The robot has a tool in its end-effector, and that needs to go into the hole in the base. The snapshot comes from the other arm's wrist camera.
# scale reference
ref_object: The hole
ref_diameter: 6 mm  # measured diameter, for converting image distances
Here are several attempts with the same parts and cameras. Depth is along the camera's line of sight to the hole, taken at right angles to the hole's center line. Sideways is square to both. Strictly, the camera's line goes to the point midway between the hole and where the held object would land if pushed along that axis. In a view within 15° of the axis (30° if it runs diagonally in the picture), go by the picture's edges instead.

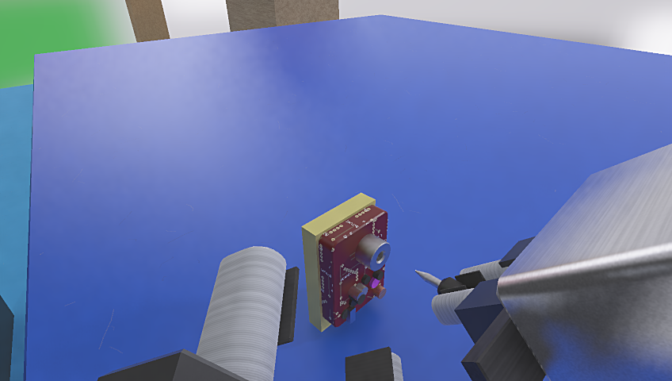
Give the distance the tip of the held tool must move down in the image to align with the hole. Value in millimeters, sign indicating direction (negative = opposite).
3.0
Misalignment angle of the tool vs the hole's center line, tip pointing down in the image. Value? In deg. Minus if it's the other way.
1
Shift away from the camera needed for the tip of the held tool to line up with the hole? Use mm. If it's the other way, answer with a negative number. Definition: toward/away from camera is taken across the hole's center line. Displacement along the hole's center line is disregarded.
2.7
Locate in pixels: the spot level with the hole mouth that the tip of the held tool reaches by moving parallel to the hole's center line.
(381, 250)

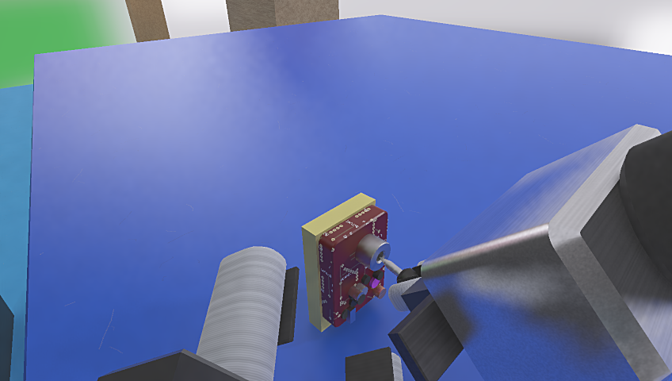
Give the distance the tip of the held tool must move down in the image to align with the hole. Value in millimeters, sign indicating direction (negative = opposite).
-0.4
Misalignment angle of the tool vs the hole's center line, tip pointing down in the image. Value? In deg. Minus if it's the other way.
-7
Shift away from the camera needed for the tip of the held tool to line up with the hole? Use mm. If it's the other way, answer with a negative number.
1.4
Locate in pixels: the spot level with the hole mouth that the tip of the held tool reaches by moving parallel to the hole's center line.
(379, 257)

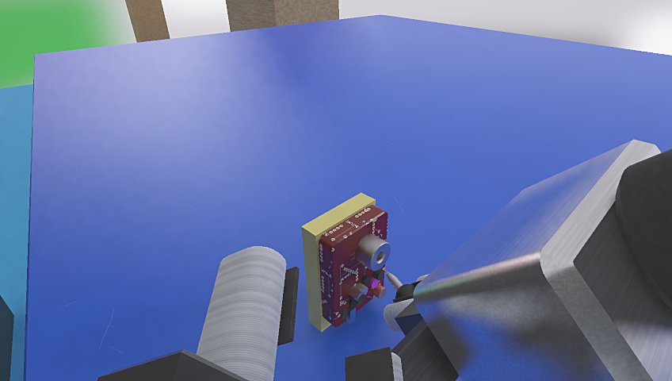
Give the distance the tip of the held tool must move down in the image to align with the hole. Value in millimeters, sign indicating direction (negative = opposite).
-5.0
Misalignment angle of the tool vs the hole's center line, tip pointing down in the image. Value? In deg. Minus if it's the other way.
-14
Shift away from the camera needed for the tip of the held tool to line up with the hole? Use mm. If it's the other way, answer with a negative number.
-3.6
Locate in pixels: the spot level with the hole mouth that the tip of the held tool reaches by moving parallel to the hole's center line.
(378, 266)

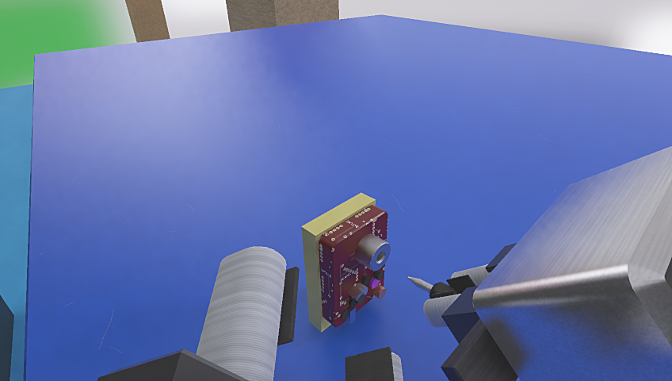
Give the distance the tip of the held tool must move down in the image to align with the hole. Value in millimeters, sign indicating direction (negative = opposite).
-1.7
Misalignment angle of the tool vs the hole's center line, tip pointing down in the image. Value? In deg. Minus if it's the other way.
4
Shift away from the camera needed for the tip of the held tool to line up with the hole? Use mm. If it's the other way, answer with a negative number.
-6.8
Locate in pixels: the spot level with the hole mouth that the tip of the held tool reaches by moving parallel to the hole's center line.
(384, 262)

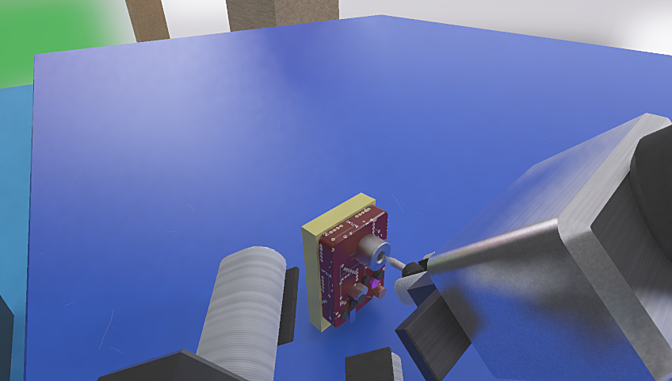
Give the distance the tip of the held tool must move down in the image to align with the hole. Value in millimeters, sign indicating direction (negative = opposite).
1.1
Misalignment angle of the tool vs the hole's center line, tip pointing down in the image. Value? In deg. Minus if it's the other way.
0
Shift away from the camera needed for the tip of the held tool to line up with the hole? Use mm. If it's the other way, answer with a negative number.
-1.0
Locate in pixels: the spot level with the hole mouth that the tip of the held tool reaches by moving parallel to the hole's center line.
(382, 255)
